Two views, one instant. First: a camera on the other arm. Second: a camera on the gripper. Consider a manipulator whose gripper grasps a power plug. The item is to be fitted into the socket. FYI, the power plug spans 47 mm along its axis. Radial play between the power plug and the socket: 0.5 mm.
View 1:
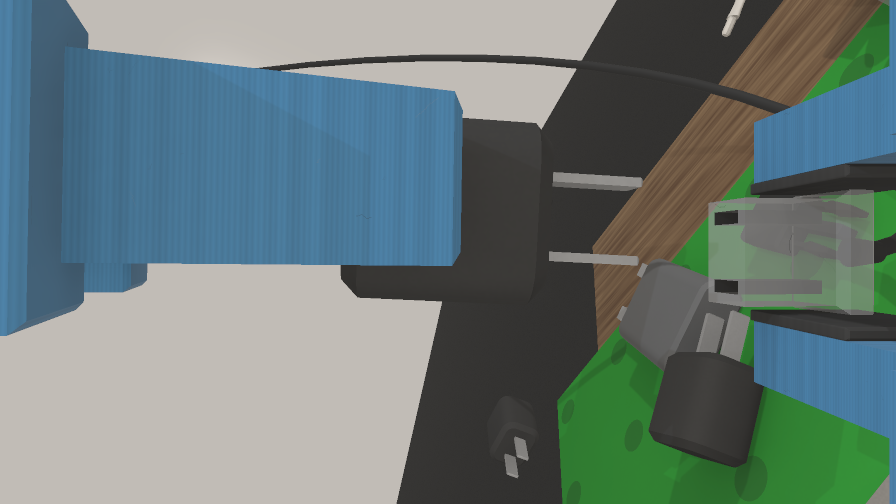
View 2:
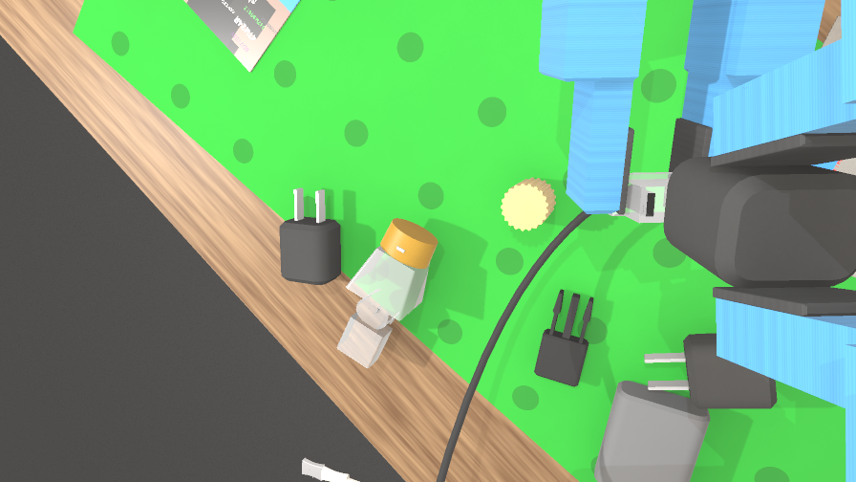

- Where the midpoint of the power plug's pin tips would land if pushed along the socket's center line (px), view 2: [657, 179]
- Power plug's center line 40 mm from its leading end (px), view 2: [778, 226]
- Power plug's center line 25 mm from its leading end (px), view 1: [485, 214]
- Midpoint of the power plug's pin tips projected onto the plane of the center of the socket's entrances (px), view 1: [753, 223]
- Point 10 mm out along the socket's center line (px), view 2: [686, 210]
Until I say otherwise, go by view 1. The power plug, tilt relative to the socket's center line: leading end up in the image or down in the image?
Down
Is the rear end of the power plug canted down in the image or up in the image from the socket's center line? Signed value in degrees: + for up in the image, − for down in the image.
3
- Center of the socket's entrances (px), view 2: [671, 204]
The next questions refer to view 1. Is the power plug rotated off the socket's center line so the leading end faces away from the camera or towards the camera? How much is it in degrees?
Towards, 2°
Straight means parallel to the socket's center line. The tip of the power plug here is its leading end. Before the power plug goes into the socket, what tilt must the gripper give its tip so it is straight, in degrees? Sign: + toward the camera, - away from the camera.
-2°
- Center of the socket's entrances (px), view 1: [725, 252]
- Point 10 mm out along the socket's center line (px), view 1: [674, 252]
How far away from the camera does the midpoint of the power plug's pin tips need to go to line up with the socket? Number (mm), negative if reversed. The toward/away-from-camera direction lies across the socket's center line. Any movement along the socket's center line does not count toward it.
7.7
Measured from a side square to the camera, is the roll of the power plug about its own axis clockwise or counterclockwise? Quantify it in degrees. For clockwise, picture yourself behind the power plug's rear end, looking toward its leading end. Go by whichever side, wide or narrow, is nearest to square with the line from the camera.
Counterclockwise, 4°
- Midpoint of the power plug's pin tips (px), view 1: [633, 222]
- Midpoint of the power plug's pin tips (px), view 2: [691, 189]
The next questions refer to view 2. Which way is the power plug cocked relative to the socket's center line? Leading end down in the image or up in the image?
Up
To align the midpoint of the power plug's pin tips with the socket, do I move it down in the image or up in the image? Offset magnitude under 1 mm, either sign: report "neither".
Down
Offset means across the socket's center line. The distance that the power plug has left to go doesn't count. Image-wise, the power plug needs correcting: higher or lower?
Lower
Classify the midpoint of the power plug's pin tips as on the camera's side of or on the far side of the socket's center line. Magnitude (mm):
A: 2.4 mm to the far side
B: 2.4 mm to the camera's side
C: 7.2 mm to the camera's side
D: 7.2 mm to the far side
C
